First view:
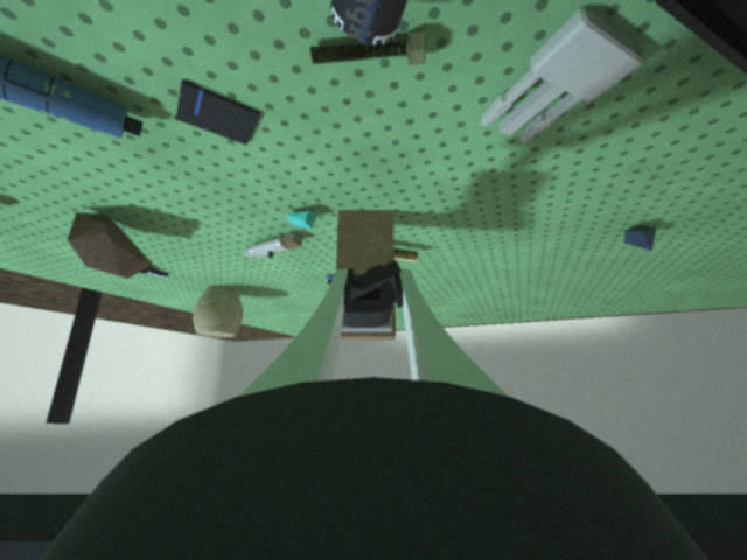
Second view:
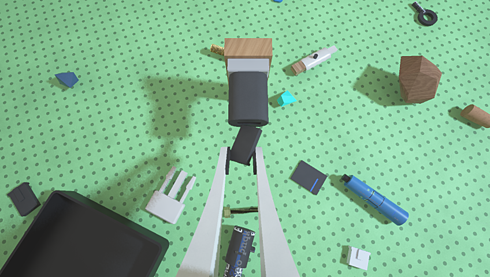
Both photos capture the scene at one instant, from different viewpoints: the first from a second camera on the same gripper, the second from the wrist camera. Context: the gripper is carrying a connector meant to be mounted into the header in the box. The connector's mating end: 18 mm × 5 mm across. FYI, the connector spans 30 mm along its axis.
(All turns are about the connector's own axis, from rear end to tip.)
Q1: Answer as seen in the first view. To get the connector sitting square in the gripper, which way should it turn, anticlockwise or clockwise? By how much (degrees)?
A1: clockwise, 29 degrees
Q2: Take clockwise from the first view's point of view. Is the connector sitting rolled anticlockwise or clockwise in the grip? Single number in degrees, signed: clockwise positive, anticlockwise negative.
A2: -29
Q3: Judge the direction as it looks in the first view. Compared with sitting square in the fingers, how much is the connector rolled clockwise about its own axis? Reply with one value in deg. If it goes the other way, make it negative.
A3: -29
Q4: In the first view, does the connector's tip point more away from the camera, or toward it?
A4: away
